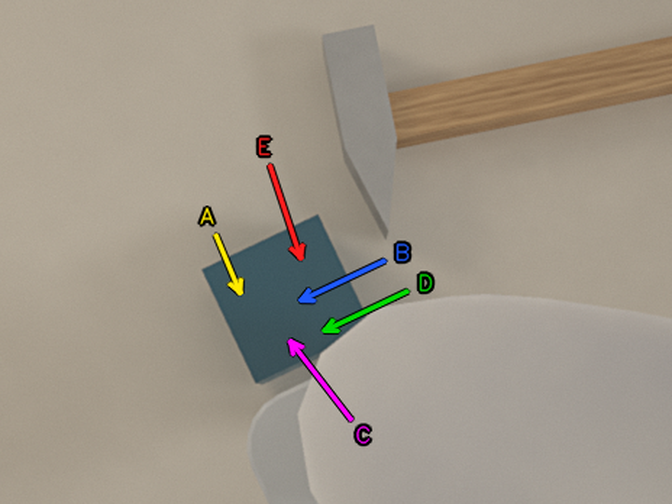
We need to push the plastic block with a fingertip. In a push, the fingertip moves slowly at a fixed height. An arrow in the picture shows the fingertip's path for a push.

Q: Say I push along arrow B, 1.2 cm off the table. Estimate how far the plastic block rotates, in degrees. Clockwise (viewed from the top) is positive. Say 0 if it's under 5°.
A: 0

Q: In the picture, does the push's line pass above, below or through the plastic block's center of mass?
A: Through it

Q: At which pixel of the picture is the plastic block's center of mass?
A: (289, 303)
